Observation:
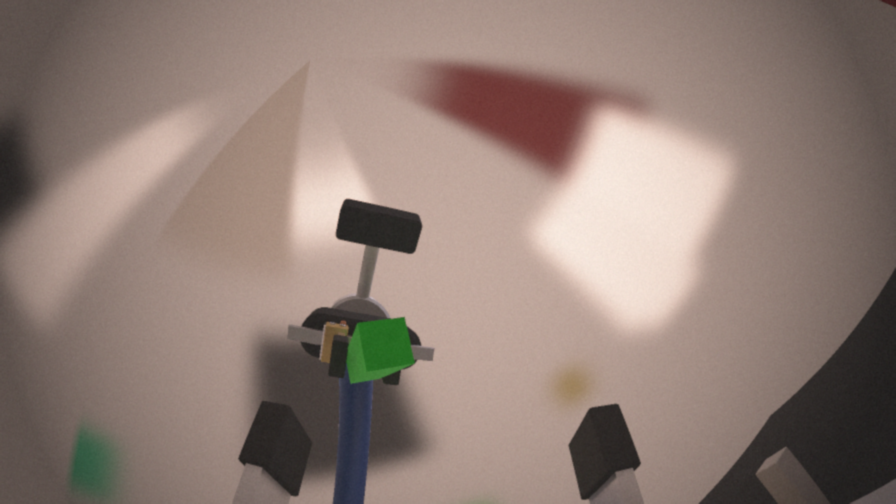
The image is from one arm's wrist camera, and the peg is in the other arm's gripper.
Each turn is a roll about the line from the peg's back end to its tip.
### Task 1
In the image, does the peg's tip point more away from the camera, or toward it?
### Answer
Toward

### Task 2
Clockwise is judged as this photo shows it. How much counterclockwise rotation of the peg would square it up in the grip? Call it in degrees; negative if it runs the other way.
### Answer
-17
